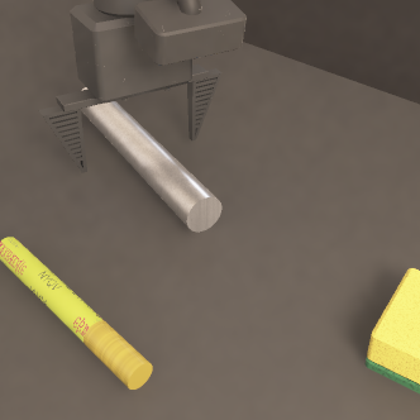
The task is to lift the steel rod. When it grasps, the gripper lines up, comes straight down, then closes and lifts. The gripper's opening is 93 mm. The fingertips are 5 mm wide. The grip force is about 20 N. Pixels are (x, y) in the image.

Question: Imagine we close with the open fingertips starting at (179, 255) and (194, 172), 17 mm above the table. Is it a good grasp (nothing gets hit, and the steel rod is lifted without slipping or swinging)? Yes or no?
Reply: No
